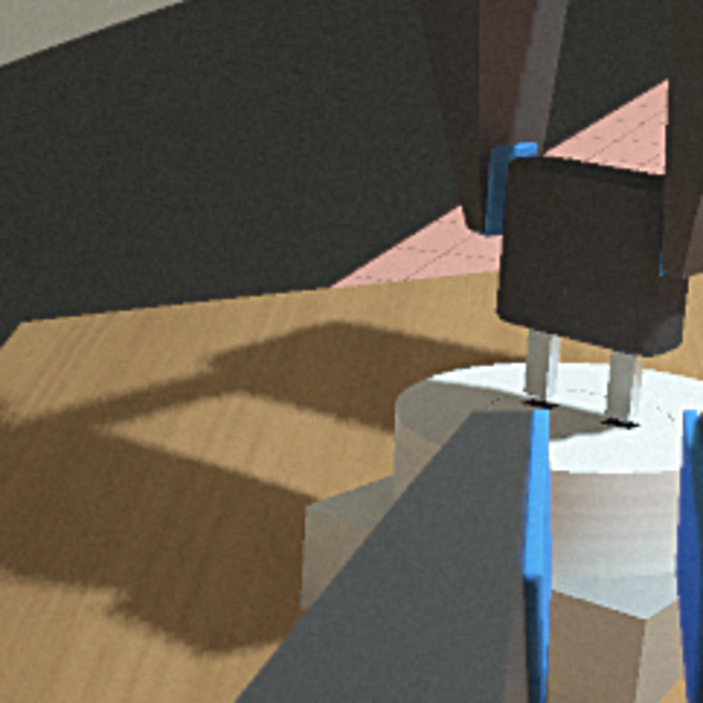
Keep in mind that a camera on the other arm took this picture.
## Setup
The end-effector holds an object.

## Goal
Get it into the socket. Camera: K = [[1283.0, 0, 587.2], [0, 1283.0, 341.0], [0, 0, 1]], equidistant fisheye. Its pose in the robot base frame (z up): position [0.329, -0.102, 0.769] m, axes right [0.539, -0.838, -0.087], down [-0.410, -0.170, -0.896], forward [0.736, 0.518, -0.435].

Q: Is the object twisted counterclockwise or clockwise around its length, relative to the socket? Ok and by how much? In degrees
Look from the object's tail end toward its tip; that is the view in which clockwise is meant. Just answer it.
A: counterclockwise, 1°
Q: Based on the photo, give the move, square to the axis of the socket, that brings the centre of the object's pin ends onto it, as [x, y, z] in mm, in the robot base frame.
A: [1.8, 0.9, -0.5]
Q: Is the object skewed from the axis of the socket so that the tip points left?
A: yes
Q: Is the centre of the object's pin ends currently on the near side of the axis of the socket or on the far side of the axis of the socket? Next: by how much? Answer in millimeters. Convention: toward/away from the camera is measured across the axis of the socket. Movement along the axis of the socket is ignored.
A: Hard to tell from this view: probably between 5.0 mm to the near side and 5.0 mm to the far side. A closer look or another angle would help.
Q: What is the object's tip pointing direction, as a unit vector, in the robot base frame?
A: [-0.25, 0.05, -0.97]
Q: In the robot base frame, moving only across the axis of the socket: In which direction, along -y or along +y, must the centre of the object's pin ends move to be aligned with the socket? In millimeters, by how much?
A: +y, 0.9 mm
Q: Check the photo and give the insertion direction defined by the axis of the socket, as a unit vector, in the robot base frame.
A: [-0.26, 0.00, -0.97]
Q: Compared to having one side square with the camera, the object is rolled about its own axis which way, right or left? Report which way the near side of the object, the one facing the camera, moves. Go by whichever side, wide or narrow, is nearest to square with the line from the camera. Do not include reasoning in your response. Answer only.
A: left
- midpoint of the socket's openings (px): (579, 413)
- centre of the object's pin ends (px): (579, 406)
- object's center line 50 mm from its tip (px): (601, 187)
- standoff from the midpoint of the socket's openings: 2.2 mm
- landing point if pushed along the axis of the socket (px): (578, 416)
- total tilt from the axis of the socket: 3°
